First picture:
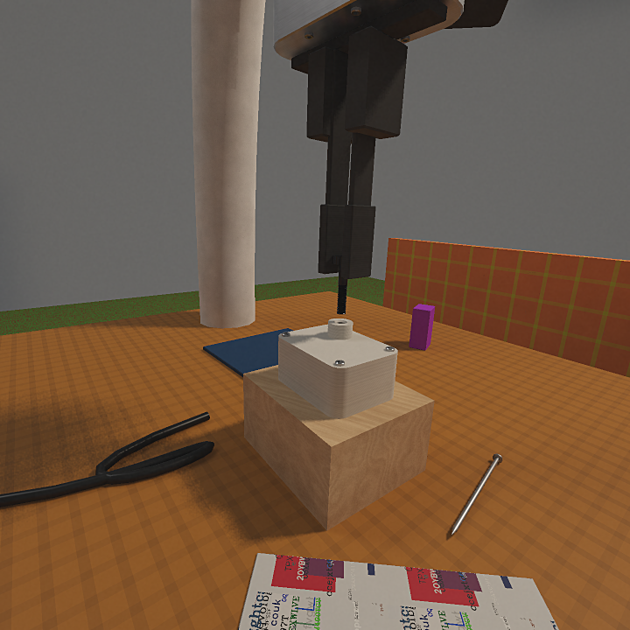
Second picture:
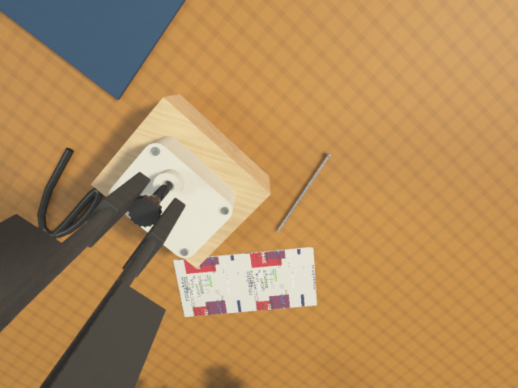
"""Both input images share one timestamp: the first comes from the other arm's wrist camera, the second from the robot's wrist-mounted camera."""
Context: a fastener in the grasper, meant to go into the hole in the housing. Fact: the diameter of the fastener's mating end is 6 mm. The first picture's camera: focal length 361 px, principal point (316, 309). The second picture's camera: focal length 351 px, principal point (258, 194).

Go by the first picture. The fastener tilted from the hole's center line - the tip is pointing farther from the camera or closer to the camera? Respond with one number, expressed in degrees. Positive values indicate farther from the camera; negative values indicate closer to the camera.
-0.1
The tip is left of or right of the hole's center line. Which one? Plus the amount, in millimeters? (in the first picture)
right, 0.1 mm
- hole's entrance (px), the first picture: (340, 321)
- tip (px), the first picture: (341, 313)
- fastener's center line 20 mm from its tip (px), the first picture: (342, 282)
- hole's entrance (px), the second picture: (166, 186)
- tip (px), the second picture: (164, 189)
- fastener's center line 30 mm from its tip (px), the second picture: (148, 207)
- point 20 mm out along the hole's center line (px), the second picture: (157, 197)
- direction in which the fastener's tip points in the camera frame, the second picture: [0.00, -0.30, 0.95]
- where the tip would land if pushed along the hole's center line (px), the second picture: (167, 186)
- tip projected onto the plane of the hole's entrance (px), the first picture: (340, 321)
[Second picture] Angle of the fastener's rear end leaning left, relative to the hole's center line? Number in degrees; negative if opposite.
0.0
